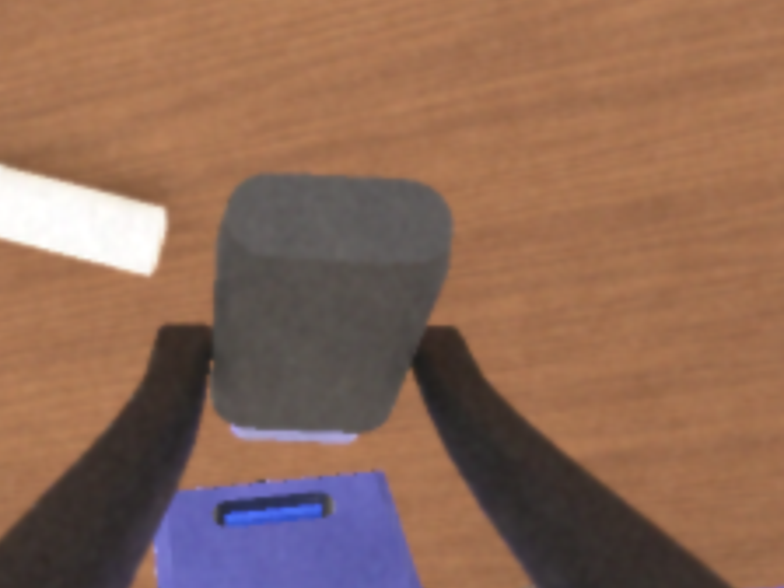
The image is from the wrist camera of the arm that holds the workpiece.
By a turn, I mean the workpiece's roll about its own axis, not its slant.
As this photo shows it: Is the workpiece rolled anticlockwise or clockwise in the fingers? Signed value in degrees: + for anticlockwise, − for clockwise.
-1
